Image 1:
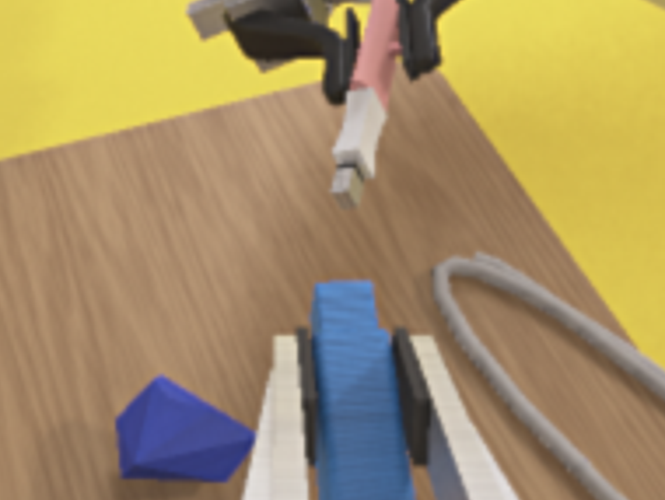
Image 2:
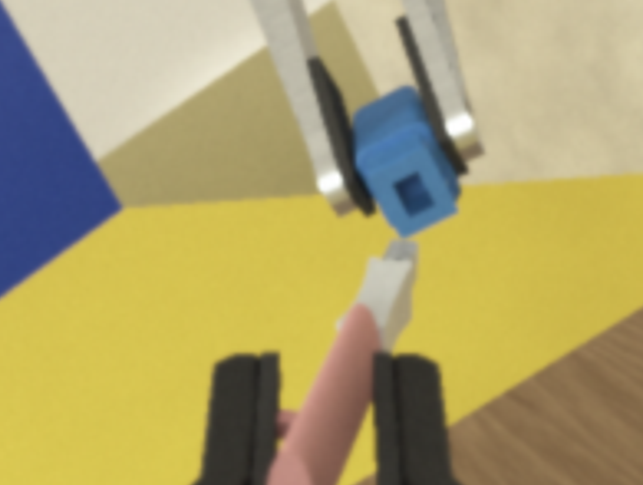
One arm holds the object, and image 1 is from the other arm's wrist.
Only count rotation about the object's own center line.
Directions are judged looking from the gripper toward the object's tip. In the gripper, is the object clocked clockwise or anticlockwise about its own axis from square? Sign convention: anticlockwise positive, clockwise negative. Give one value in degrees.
1
